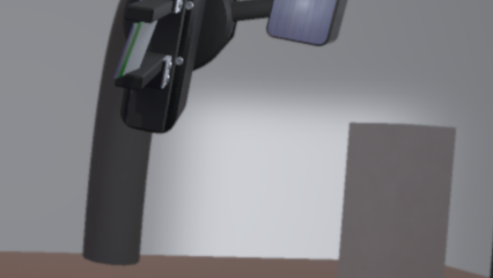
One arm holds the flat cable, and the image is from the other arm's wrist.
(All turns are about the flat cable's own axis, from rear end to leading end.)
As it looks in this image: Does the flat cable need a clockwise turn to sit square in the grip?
No
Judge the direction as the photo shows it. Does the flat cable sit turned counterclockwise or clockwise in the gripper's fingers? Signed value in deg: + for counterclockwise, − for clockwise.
-12
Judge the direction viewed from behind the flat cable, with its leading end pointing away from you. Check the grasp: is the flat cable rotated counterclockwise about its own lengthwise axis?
Yes
